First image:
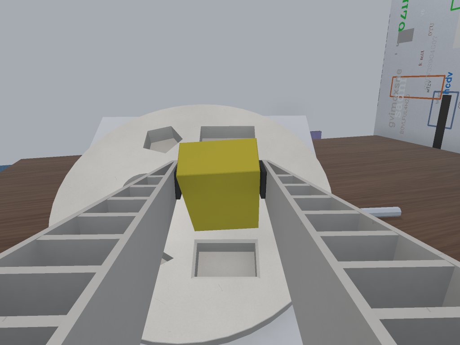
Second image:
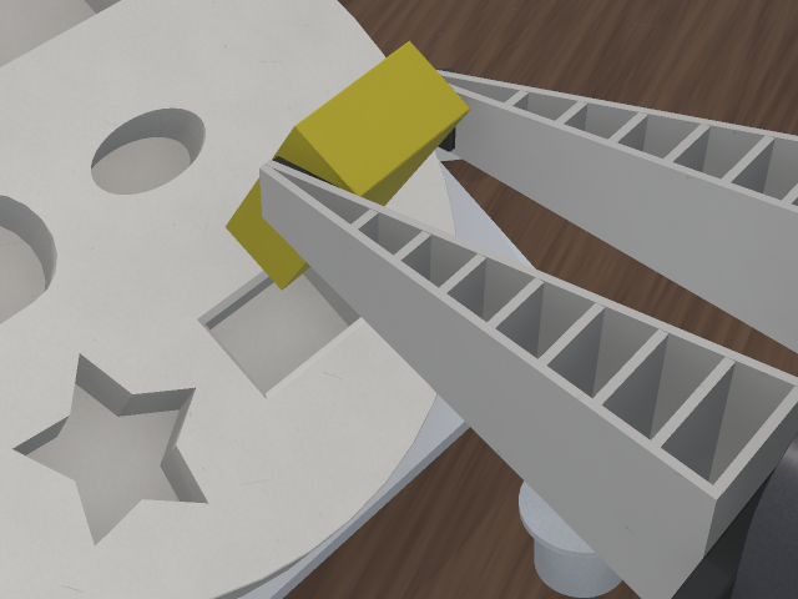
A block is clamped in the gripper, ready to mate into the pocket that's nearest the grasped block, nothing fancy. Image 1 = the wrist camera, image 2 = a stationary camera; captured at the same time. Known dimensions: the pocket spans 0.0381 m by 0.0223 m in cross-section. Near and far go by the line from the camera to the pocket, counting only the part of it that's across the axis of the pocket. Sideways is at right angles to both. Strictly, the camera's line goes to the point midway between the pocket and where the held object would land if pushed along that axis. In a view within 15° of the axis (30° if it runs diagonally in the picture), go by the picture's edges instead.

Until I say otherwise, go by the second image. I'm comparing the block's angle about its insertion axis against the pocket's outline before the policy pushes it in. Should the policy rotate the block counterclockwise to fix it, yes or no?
No.
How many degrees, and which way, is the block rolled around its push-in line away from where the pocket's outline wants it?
2° counterclockwise.
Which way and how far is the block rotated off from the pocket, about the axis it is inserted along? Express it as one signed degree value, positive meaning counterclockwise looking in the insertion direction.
+2°
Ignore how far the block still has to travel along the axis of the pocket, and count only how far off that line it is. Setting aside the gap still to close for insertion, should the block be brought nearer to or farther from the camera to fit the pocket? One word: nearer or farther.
nearer
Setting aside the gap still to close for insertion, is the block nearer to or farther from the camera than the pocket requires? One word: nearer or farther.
farther
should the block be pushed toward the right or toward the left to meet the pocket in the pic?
toward the right
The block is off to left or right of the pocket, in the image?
Left
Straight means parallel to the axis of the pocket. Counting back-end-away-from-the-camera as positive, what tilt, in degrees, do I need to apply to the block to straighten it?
3 degrees
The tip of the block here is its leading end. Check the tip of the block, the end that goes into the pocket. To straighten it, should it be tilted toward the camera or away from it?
Toward the camera
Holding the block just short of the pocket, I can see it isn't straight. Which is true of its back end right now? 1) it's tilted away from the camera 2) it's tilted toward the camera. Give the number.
2
